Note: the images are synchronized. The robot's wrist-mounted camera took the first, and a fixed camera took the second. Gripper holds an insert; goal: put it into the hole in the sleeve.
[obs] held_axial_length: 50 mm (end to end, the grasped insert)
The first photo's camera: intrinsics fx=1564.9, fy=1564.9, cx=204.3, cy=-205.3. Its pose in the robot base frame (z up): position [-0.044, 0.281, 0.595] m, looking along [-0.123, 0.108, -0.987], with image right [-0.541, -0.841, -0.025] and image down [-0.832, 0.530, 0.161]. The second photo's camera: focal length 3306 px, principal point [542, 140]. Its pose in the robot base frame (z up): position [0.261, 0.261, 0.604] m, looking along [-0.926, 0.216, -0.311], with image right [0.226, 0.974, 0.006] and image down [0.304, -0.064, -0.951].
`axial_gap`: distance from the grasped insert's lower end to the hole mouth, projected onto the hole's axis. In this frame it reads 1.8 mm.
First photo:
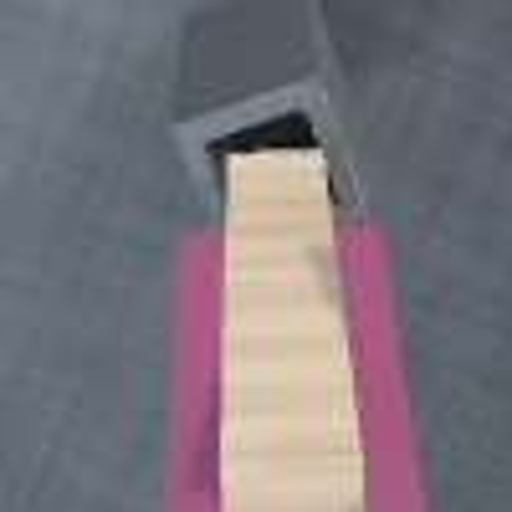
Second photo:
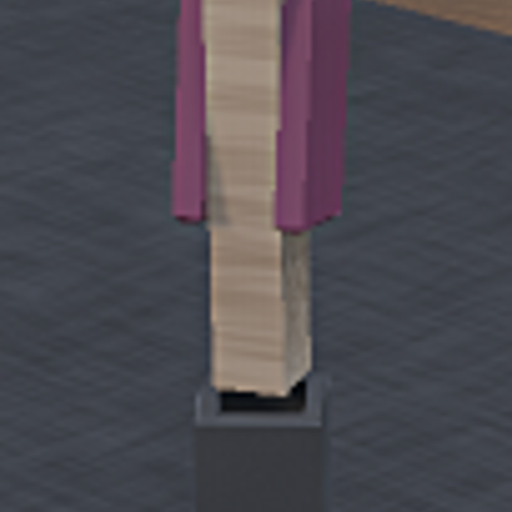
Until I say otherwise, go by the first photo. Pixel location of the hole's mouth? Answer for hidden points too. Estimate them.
[271, 174]
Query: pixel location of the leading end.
[277, 195]
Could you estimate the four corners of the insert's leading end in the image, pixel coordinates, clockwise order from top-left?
[228, 153], [322, 149], [326, 238], [233, 242]
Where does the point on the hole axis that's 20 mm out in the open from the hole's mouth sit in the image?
[275, 272]
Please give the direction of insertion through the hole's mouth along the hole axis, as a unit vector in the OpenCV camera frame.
[0.02, -0.16, 0.99]
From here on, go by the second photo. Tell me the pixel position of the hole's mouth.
[262, 396]
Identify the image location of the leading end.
[262, 378]
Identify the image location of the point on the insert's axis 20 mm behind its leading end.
[258, 217]
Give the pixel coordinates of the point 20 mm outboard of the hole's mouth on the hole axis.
[258, 235]
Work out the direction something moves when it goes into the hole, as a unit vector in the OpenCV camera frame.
[-0.01, 0.95, 0.31]
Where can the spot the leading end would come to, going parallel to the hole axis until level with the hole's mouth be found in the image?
[262, 392]
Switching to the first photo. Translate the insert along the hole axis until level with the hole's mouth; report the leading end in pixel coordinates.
[277, 188]
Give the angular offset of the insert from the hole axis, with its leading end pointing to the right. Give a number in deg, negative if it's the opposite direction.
0
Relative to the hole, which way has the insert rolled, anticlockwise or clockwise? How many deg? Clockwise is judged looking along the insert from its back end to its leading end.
17° clockwise
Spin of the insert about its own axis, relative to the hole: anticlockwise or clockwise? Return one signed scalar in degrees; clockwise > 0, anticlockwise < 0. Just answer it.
17
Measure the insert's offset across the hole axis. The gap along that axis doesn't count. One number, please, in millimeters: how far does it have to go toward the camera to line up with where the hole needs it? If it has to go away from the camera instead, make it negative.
+1 mm
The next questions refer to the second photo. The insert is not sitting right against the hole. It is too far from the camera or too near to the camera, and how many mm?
Too far from the camera, by 2 mm.
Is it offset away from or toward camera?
Away
